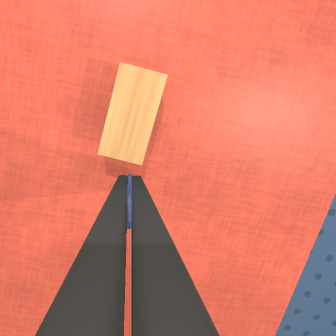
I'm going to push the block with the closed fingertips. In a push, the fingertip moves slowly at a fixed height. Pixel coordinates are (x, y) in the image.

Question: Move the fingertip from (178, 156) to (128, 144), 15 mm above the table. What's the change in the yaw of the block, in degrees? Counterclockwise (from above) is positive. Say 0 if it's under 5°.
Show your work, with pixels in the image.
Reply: In the image, it goes mostly left.
The center of mass is at (131, 112).
The push's line passes below the center of mass.
Pushing left, below the center of mass, turns it clockwise.
Answer: -32
